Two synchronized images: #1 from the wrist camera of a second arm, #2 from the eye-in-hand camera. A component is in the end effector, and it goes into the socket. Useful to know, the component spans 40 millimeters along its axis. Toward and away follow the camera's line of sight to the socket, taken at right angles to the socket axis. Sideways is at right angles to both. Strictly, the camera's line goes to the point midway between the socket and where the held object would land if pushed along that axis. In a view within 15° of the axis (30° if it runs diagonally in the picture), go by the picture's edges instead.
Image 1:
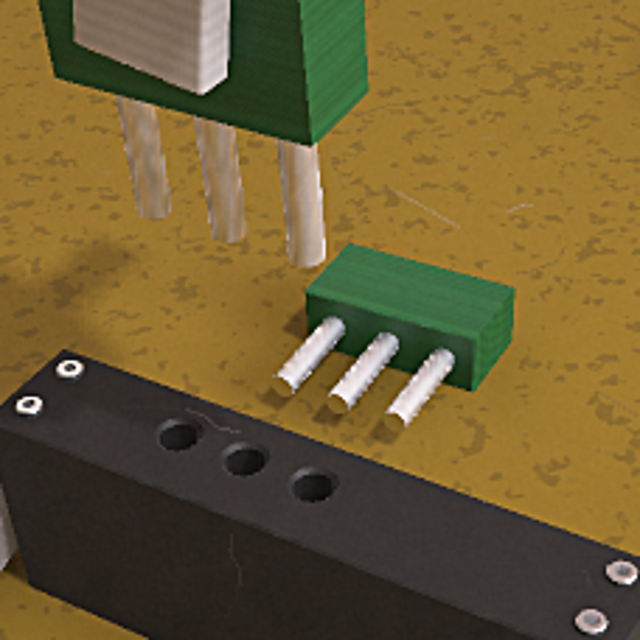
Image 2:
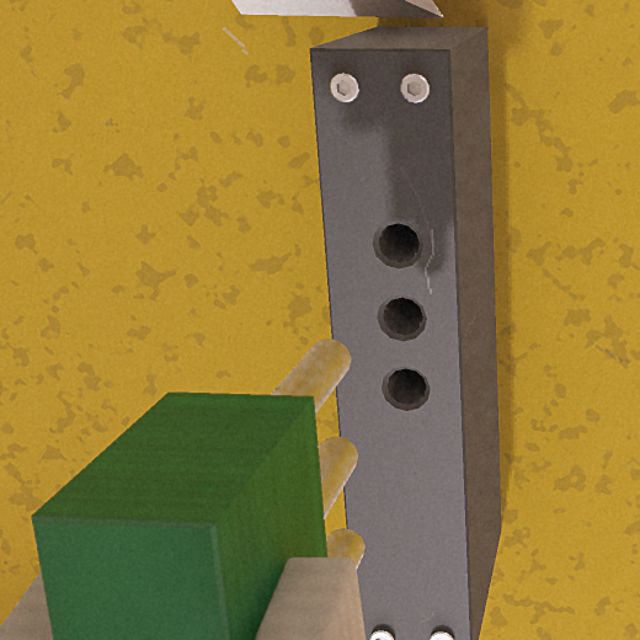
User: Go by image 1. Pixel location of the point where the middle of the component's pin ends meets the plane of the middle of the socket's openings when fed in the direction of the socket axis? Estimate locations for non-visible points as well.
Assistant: (254, 453)
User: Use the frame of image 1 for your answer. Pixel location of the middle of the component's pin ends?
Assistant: (229, 232)
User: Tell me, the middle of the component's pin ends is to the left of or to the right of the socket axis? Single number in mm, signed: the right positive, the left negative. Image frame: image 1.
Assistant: +1
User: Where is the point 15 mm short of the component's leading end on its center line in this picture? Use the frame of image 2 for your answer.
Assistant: (287, 534)
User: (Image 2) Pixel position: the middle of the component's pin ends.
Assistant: (337, 454)
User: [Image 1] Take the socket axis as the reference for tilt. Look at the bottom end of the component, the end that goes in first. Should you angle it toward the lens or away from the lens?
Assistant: toward
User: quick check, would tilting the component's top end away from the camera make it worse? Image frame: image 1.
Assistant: no
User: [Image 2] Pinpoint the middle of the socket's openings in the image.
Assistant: (401, 318)
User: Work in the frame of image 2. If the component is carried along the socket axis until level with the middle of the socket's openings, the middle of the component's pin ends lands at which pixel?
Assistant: (412, 322)
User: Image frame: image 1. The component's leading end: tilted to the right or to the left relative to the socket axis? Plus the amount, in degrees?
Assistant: 1 degree right
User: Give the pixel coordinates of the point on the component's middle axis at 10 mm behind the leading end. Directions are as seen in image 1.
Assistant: (220, 166)
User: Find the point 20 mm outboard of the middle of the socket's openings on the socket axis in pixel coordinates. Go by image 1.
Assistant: (232, 352)
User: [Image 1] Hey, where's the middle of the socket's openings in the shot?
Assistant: (244, 458)
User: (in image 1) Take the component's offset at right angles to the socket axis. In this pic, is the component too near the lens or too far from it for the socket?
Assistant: Too far
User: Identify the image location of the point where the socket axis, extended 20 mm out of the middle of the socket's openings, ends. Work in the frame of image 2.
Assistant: (367, 375)
